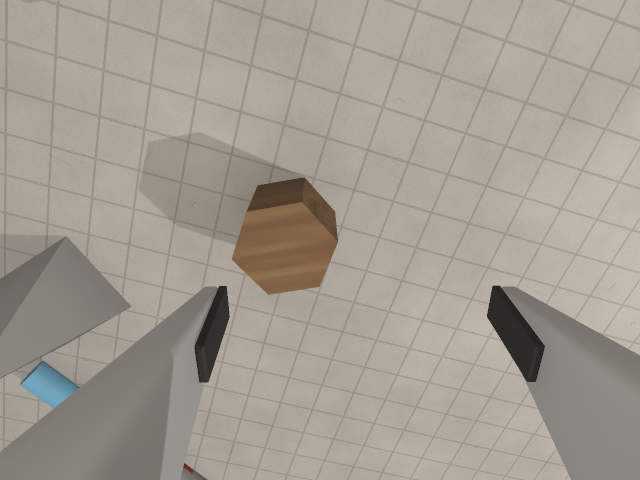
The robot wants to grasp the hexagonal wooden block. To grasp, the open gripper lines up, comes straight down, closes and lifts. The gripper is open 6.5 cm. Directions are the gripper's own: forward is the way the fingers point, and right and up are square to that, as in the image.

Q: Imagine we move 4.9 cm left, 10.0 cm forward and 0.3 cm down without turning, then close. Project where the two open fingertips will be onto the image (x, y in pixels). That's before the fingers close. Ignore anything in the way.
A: (163, 189) and (304, 189)

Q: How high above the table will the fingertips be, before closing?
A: 1.3 cm

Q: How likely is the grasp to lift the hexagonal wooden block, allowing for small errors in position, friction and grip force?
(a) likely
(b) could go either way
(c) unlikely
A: c

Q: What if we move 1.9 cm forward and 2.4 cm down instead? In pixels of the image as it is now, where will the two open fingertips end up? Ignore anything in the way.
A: (246, 334) and (454, 334)

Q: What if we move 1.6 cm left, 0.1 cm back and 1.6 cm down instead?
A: (173, 353) and (421, 353)
